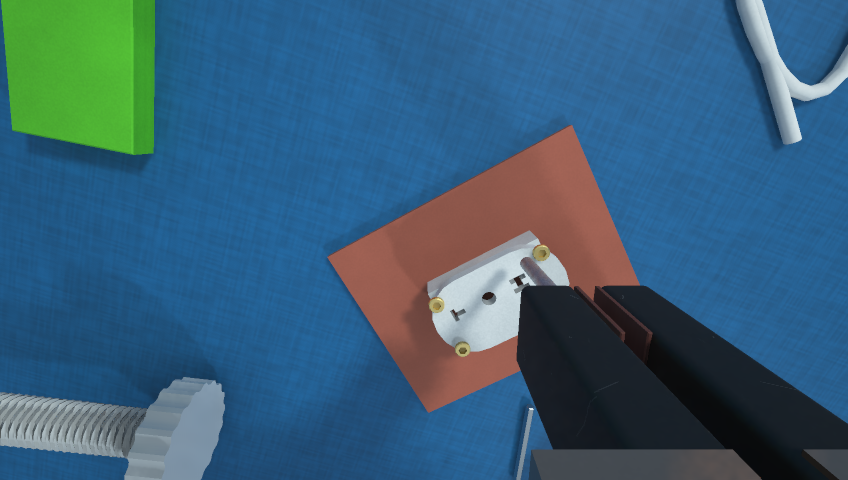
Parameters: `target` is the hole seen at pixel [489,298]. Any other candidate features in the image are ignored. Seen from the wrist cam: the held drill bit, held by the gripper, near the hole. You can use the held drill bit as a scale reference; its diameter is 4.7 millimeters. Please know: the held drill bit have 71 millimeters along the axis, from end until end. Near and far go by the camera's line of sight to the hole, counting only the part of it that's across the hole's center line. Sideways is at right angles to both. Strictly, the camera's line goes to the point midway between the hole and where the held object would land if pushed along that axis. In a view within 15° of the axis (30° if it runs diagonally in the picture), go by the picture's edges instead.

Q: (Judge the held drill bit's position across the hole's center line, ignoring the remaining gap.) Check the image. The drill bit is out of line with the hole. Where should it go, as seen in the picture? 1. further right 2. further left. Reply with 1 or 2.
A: 2
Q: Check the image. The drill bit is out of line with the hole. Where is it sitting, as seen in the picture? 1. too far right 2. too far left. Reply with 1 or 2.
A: 1
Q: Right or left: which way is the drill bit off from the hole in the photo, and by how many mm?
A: Right, 18.5 mm
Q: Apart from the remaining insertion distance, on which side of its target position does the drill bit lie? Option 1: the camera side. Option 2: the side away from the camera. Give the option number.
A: 1
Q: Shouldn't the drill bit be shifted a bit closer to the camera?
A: No
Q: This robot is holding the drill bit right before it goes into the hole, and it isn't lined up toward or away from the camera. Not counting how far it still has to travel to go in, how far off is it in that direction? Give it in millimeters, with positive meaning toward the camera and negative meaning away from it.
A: +11.1 mm
